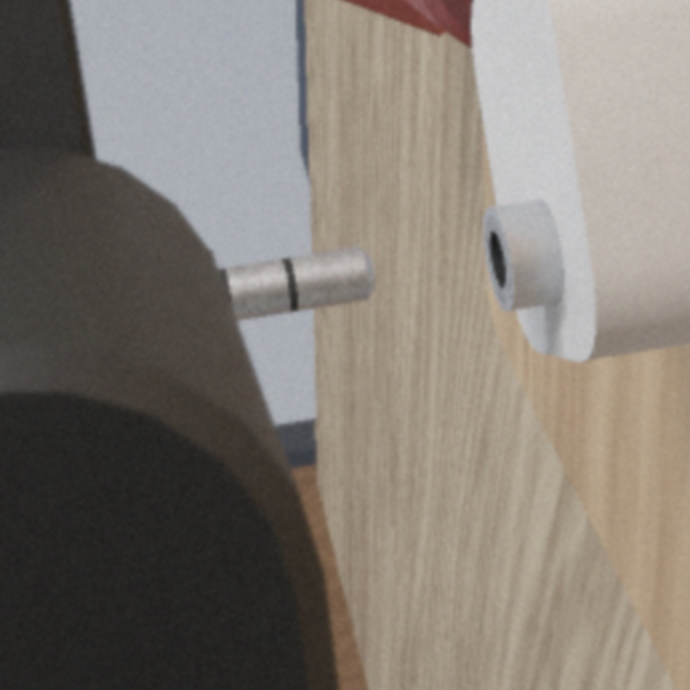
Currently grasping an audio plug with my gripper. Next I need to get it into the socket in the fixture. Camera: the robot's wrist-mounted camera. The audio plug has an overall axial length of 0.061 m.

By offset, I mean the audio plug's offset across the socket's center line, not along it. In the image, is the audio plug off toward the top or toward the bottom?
Top
